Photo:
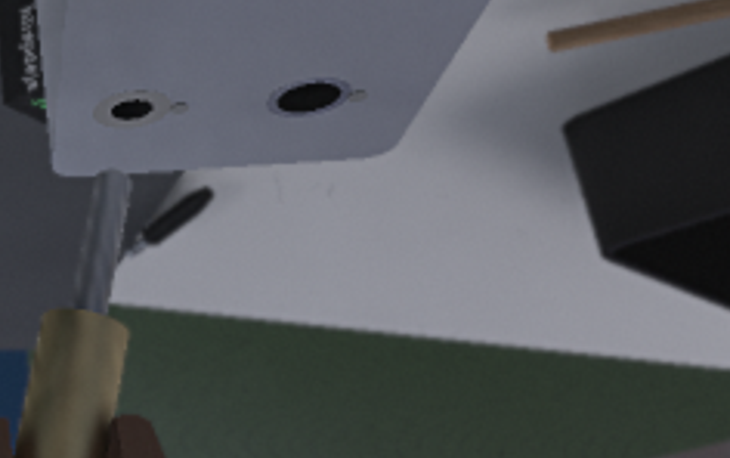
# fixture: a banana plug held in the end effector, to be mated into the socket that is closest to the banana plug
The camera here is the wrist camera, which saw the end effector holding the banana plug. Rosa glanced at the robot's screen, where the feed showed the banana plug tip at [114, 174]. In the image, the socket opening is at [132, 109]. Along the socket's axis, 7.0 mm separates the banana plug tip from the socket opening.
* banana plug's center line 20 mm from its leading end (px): [81, 343]
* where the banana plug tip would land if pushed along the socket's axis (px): [107, 119]
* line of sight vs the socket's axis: 62 degrees

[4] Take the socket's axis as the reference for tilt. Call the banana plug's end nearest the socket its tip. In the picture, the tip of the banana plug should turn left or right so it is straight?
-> left

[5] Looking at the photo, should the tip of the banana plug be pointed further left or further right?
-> It should be pointed further left.
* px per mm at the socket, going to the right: 9.2
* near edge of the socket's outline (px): [130, 99]
